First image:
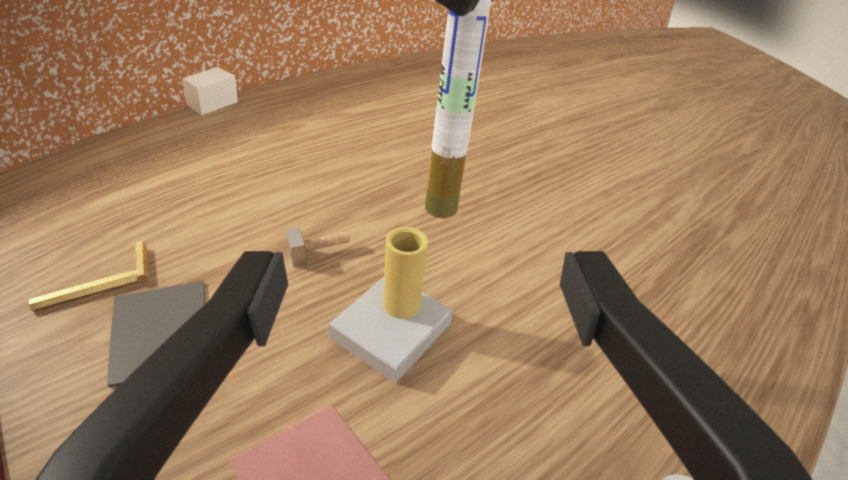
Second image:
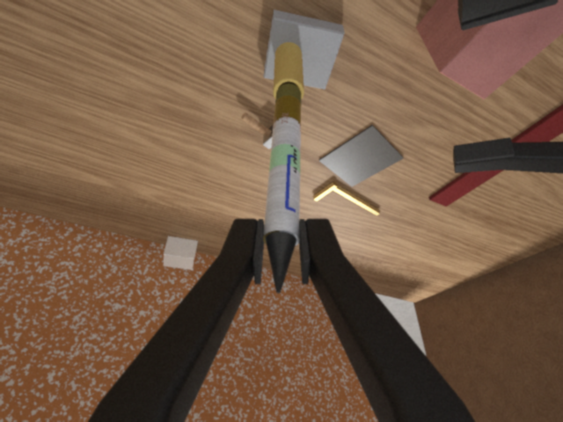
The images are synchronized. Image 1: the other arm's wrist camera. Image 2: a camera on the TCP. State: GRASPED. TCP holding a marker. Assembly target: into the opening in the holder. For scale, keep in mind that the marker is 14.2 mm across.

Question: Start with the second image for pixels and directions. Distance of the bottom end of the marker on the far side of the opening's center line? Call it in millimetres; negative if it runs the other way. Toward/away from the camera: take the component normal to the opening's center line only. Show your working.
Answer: The second image: leading end at (288, 94), opening at (288, 92)
The first image: leading end at (440, 209), opening at (407, 240)
Let g be the gap along the axis, d the offset away from the second image's camera, and s the offset to the right in the second image
s ≈ 0.0 mm
In the second image it looks 0.7 mm out along the axis: 0.55 g + 0.84 d = 0.7
In the first image it looks 13.4 mm across the axis (right is positive): -0.93 d - 0.36 s = 13.4
Solving: g = 23.3 mm, d = -14.4 mm
Final answer: -14.4
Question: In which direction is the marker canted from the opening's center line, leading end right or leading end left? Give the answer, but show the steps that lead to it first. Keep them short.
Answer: Leading end at (288, 94)
50 mm back along its center line: (285, 156)
If it were straight, that would be at (288, 156)
The difference has a component of 3.5 px left
At about 2.13 px/mm, that's 3.5 / 2.13 = 1.6 mm
Its rear end leans asin(1.6 / 50) = 2° that way, so its leading end points right
Final answer: right
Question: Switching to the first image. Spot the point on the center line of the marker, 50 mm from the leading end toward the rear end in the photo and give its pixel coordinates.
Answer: (456, 102)
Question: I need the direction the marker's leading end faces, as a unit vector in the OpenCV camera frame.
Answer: [-0.10, 0.77, 0.63]
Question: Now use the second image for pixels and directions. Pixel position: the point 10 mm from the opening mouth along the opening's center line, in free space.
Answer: (288, 102)
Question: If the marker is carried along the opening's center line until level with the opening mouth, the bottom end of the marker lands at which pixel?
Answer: (288, 71)
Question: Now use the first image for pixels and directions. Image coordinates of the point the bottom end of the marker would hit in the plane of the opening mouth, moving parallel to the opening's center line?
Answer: (435, 249)
